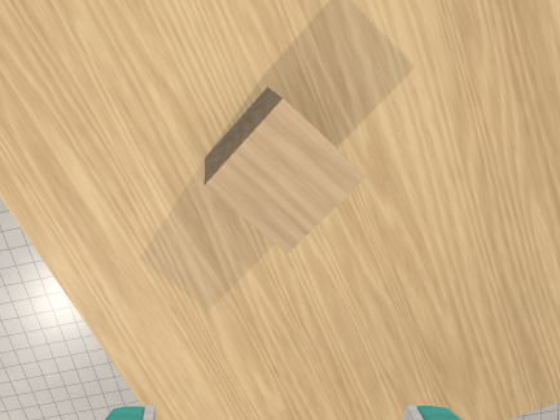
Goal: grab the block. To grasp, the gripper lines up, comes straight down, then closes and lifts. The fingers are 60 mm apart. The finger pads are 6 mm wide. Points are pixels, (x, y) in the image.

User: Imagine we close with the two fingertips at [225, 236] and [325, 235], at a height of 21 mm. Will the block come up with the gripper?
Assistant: No.
